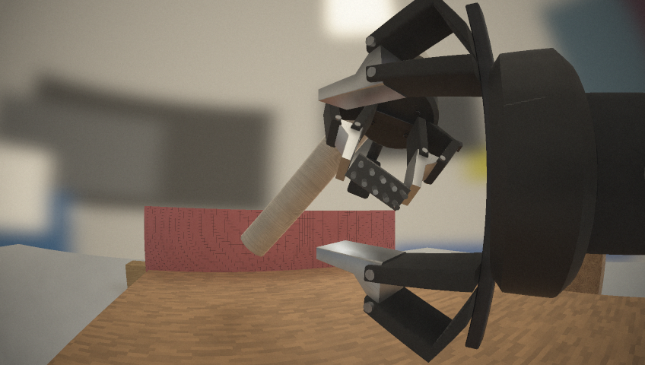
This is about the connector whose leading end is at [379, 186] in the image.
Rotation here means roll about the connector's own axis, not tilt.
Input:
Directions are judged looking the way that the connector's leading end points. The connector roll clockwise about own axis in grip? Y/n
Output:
No

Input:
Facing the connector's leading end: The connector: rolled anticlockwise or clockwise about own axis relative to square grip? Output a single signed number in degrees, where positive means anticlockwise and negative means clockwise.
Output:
-14

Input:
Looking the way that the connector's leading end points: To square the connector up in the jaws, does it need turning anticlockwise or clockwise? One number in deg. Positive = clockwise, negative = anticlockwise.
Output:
14

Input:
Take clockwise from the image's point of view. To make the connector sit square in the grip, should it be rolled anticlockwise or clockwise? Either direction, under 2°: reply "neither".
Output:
Anticlockwise
